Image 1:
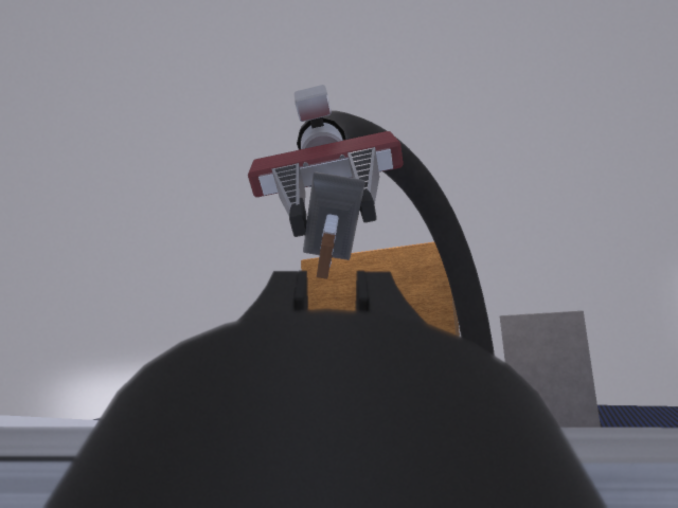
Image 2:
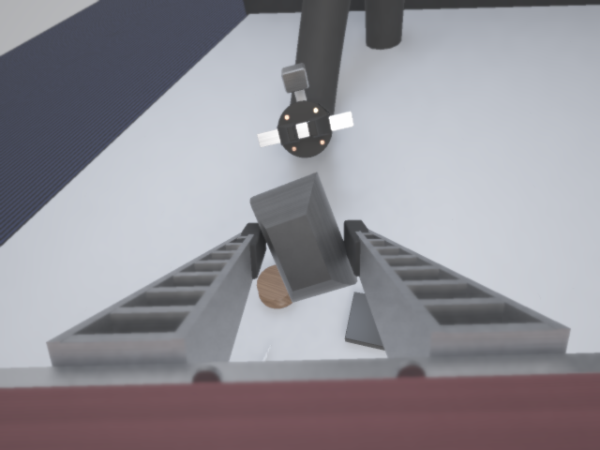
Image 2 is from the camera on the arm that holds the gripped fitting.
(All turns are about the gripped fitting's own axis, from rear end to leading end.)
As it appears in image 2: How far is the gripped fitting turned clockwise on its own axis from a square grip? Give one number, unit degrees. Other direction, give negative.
-20
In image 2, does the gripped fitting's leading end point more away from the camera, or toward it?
Away
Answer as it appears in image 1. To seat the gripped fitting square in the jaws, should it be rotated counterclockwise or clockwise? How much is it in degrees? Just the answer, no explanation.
20 deg counterclockwise
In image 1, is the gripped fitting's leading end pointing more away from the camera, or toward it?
Toward
